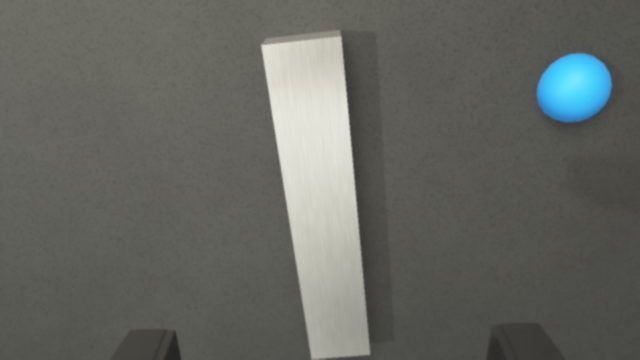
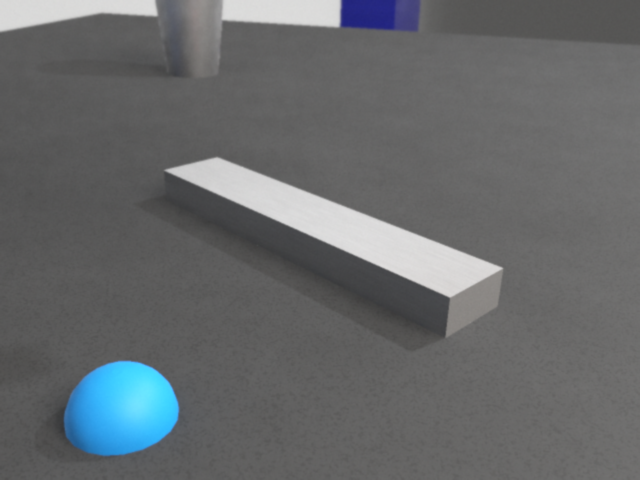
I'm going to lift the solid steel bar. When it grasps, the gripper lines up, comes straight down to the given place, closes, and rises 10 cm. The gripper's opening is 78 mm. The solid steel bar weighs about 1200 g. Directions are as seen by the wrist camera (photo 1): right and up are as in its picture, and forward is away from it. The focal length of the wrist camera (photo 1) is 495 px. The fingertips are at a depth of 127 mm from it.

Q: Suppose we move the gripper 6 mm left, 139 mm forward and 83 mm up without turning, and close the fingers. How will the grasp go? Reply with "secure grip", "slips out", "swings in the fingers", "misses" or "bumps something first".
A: swings in the fingers
